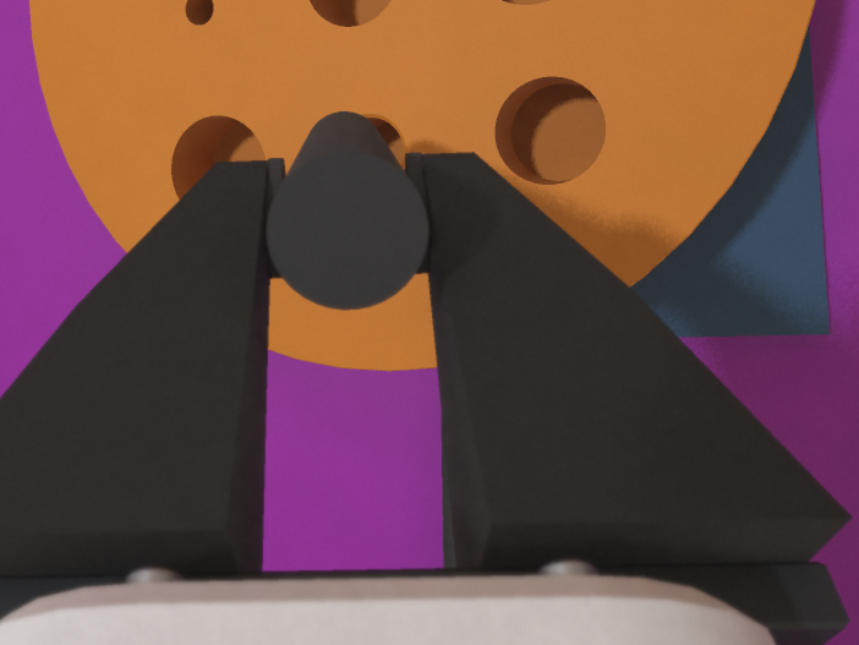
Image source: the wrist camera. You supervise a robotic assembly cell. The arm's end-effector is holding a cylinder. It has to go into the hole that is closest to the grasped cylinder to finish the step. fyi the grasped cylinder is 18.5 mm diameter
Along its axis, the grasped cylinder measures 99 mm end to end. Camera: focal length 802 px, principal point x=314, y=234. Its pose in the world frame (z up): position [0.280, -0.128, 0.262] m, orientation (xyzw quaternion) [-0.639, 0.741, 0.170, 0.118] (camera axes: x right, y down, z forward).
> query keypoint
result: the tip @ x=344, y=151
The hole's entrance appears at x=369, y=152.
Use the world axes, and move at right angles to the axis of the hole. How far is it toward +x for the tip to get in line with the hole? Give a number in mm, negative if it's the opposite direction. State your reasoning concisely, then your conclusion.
Move toward the bottom of the picture ≈ 0.5 mm, along [-0.99, 0.15, 0.00]
Move away from the viewer ≈ 6.4 mm, along [0.15, 0.99, 0.00]
x: 0.5 × -0.99 + 6.4 × 0.15 = 0.5 mm
=> +0.5
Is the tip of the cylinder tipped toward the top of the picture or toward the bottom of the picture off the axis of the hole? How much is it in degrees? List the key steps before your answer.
Tip at x=344, y=151
50 mm back along its center line: x=345, y=177
If it were straight, that would be at x=244, y=152
The difference has a component of 26.9 px toward the bottom of the picture
At about 5.69 px/mm, that's 26.9 / 5.69 = 4.7 mm
Its tail end leans asin(4.7 / 50) = 5° that way, so its tip points toward the top of the picture
=> Up, 5°
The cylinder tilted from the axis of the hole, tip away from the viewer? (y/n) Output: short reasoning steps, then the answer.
Tip at x=344, y=151
50 mm back along its center line: x=345, y=177
If it were straight, that would be at x=244, y=152
The difference has a component of 92.2 px toward the viewer
At about 5.15 px/mm, that's 92.2 / 5.15 = 17.9 mm
Its tail end leans asin(17.9 / 50) = 21° that way, so its tip points away from the viewer
=> Yes
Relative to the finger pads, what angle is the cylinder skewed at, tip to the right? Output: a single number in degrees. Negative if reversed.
0
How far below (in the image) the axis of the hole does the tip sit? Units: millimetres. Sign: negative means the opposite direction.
-0.5
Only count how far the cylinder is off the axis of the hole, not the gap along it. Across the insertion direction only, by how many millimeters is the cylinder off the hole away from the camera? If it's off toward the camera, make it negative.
-6.4 mm
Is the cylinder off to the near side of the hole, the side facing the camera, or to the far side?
near
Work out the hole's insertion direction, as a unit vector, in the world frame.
[0.00, 0.00, -1.00]
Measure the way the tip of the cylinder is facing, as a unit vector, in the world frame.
[0.15, 0.34, -0.93]
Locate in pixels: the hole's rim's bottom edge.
x=369, y=187
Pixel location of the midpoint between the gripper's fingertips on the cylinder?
x=345, y=172
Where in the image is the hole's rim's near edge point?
x=402, y=152
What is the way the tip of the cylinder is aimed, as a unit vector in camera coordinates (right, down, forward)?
[0.03, -0.20, 0.98]
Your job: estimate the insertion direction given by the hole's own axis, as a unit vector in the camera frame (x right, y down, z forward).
[0.39, -0.10, 0.91]
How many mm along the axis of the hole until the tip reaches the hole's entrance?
36.2 mm
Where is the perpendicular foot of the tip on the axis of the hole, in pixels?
x=319, y=153
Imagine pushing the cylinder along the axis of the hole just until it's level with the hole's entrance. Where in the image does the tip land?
x=391, y=150
